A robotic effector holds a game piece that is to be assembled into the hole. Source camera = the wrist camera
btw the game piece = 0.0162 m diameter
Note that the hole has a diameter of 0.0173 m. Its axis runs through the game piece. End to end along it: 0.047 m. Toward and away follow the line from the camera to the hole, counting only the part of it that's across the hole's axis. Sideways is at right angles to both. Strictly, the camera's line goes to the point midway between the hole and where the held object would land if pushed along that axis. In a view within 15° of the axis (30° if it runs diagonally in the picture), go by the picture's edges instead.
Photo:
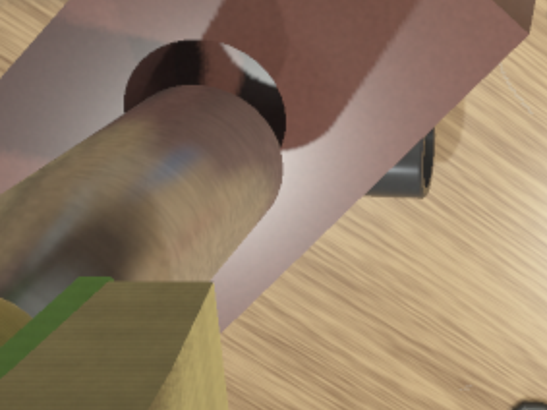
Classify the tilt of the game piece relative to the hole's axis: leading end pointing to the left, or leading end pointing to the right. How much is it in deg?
4° right
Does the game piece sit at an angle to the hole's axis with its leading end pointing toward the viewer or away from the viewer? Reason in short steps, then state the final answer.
Leading end at [203, 160]
30 mm back along its center line: [22, 321]
If it were straight, that would be at [41, 347]
The difference has a component of 10.2 px toward the viewer
At about 12.08 px/mm, that's 10.2 / 12.08 = 0.8 mm
Its tail end leans asin(0.8 / 30) = 2° that way, so its leading end points away from the viewer
Answer: away
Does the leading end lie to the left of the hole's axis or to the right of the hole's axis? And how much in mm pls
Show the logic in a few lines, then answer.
Leading end at [203, 160], hole at [205, 114]
Gap along the axis ≈ 8.9 mm
Pushed straight in, it lands at [234, 124]
Its miss has a component of 28.5 px to the right
Scale that way ≈ 9.52 px/mm
Offset = 28.5 / 9.52 = 3.0 mm
Answer: 3.0 mm right
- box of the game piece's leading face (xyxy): [127, 88, 279, 229]
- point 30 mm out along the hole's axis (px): [60, 264]
